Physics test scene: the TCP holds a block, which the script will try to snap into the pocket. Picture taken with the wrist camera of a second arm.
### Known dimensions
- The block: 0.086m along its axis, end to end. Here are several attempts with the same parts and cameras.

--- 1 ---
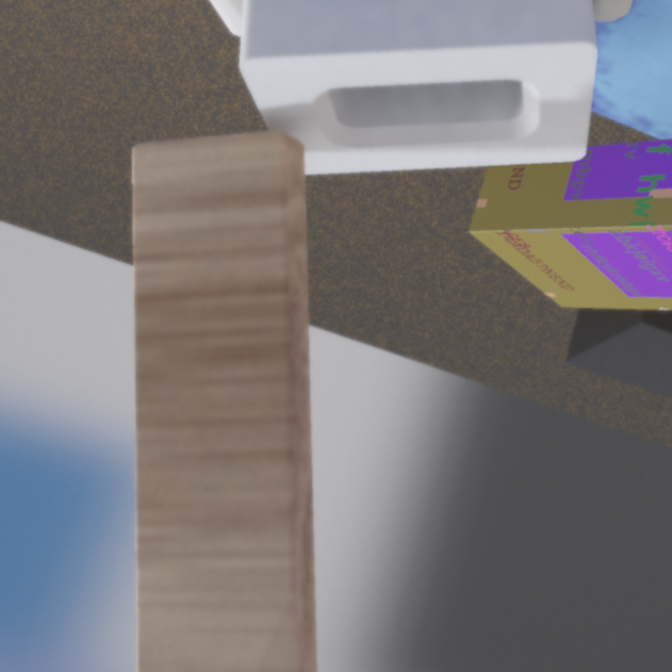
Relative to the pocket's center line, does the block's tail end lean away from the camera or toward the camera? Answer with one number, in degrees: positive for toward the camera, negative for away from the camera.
-16
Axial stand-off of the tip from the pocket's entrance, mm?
1.3 mm

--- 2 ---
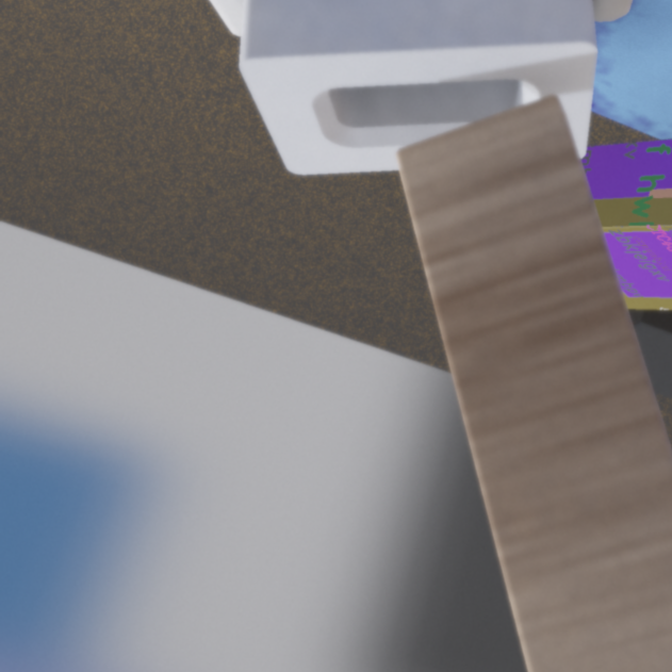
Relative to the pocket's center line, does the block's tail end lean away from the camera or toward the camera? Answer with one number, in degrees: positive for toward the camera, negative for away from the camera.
-5
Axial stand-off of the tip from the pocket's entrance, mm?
4.5 mm

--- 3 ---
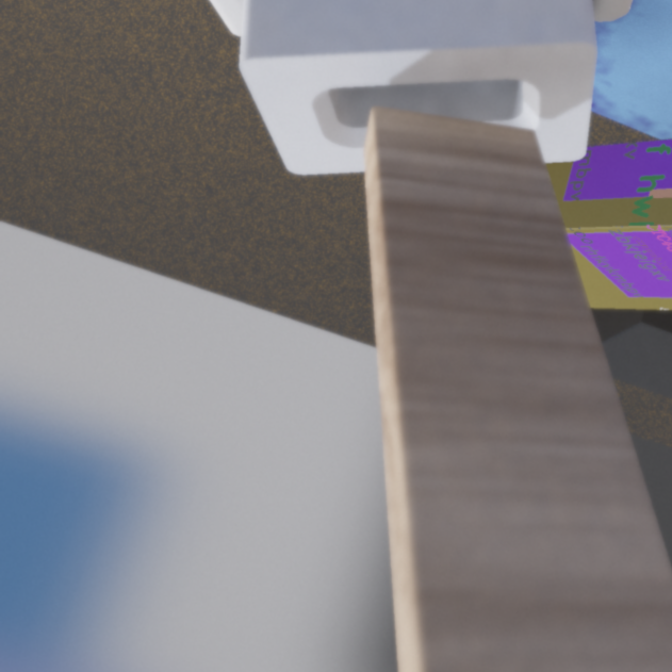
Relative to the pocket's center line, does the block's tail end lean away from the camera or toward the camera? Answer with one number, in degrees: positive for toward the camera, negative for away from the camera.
+27
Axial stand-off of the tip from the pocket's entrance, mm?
3.7 mm

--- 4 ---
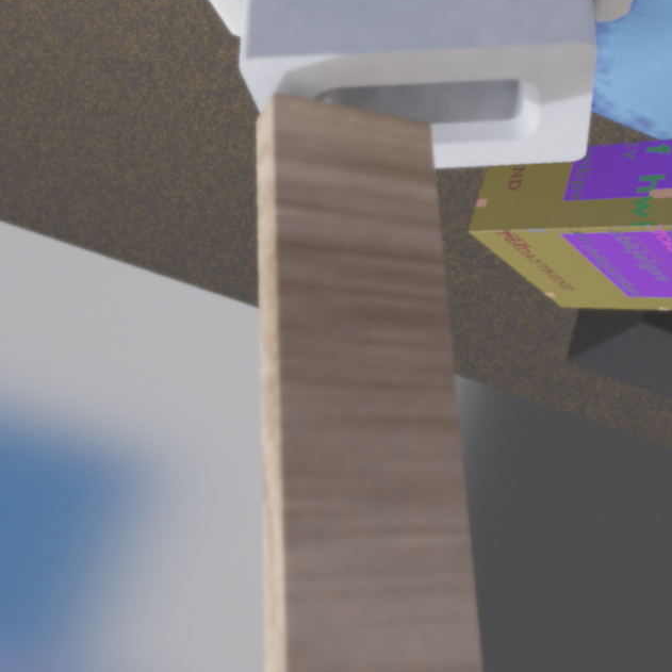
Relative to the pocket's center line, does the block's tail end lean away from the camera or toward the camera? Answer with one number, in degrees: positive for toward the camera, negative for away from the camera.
+1
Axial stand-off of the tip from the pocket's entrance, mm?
1.3 mm

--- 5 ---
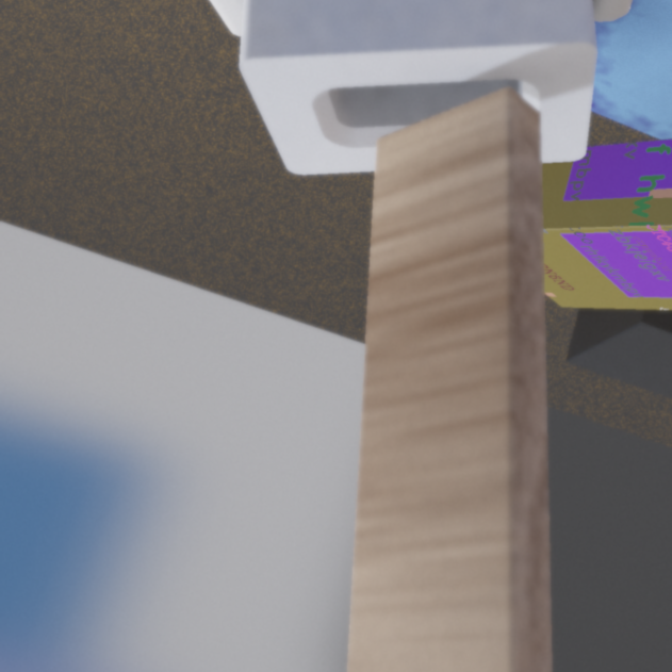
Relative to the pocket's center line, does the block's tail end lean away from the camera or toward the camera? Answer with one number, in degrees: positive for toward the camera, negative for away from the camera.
+1
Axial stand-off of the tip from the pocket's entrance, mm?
2.6 mm
